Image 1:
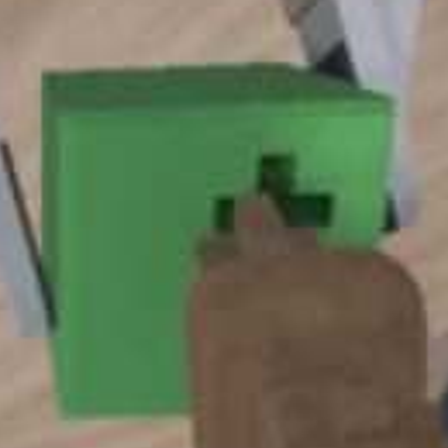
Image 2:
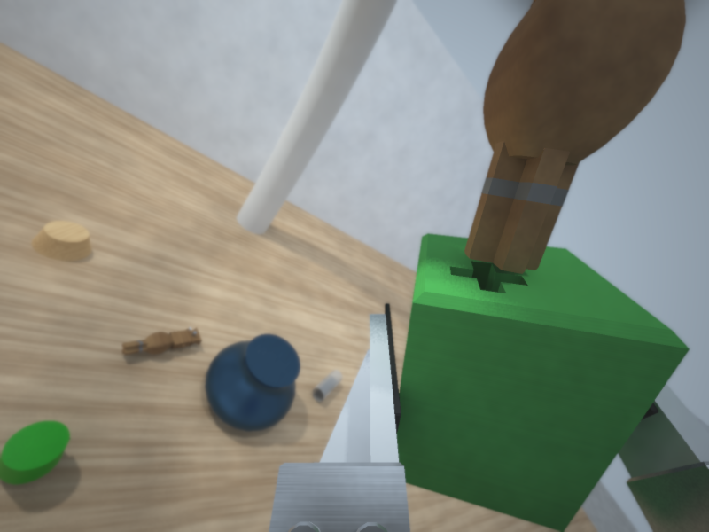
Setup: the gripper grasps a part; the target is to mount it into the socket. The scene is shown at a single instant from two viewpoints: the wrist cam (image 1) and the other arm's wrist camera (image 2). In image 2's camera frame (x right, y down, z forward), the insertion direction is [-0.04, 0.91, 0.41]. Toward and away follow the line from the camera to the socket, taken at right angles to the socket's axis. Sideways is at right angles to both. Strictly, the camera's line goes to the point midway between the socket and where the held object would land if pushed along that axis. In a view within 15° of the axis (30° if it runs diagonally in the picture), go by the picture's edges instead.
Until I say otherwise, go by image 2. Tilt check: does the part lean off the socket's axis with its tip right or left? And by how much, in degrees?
left, 3 degrees

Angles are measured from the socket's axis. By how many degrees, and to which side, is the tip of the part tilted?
3° to the left

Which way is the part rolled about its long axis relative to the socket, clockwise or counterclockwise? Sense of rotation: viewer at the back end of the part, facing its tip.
counterclockwise

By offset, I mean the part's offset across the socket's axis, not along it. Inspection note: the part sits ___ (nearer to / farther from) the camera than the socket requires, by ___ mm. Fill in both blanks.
Farther from, 4 mm

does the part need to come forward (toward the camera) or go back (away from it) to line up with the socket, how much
forward, 4 mm

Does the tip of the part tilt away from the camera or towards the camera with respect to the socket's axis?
towards
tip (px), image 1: (253, 247)
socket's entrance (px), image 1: (273, 212)
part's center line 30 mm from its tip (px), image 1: (307, 396)
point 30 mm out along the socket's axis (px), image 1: (378, 303)
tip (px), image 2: (498, 262)
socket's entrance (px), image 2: (486, 275)
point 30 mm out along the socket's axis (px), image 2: (546, 50)
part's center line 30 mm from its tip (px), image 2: (569, 53)
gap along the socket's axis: 1 mm
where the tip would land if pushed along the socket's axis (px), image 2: (496, 269)
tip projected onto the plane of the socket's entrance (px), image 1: (249, 244)
